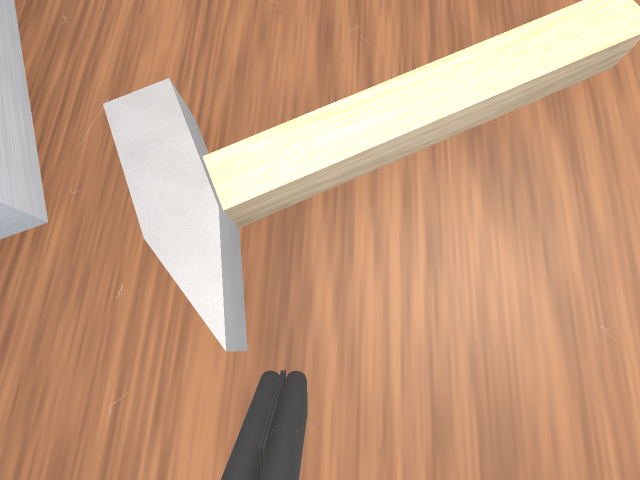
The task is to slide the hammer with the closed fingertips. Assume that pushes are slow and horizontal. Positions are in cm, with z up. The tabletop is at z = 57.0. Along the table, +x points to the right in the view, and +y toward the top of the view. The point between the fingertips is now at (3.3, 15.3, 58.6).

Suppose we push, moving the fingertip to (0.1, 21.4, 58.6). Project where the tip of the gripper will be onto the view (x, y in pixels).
(199, 209)

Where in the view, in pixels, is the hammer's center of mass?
(210, 186)

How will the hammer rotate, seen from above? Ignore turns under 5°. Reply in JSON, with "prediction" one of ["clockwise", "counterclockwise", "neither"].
{"prediction": "clockwise"}
